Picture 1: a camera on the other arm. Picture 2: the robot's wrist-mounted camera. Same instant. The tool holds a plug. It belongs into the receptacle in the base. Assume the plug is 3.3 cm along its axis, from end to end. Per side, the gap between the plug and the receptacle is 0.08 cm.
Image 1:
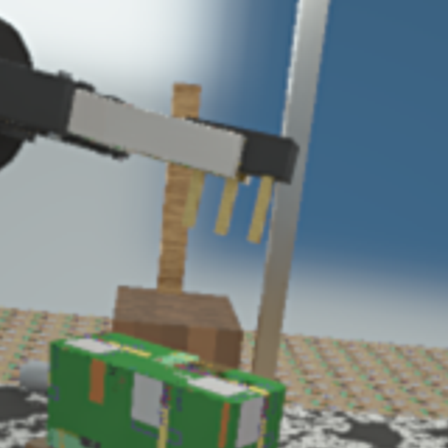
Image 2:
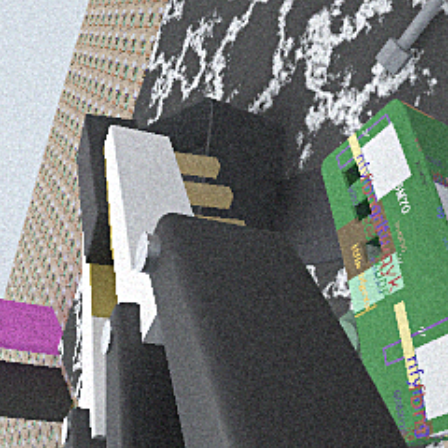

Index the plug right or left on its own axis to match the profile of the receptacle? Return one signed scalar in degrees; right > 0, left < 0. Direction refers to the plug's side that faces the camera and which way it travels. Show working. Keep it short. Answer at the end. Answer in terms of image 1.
Across its leading end, its midline runs from [183, 225] to [258, 243]
Matched to the receptacle, that would run from [189, 227] to [253, 241]
So it's rolled about 20° right
Answer: -20
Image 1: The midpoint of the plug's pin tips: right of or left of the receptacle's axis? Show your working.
Leading end at [220, 234], receptacle at [220, 374]
Gap along the axis ≈ 47.4 mm
Pushed straight in, it lands at [206, 368]
Its miss has a component of 15.0 px left
Scale that way ≈ 2.75 px/mm
Offset = 15.0 / 2.75 = 5.5 mm
Answer: left
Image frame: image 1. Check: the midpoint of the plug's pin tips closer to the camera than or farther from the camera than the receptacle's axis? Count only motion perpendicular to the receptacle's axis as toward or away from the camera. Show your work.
Image 1: leading end at [220, 234], receptacle at [220, 374]
Image 2: leading end at [228, 197], receptacle at [361, 209]
Let g be the gap along the axis, d the offset away from image 1's camera, and s the offset to the right in image 1
s ≈ -5.5 mm
In image 1 it looks 47.0 mm out along the axis: 0.96 g + 0.27 d = 47.0
In image 2 it looks 6.2 mm across the axis (down is positive): 0.98 d - 0.22 s = 6.2
Solving: g = 47.5 mm, d = 5.1 mm
Answer: farther
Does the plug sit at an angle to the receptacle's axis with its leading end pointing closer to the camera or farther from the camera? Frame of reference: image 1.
closer
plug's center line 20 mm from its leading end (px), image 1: [234, 173]
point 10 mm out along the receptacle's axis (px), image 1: [223, 347]
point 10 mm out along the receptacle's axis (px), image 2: [337, 201]
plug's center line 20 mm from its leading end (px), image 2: [145, 188]
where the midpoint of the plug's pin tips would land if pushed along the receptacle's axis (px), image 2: [365, 234]
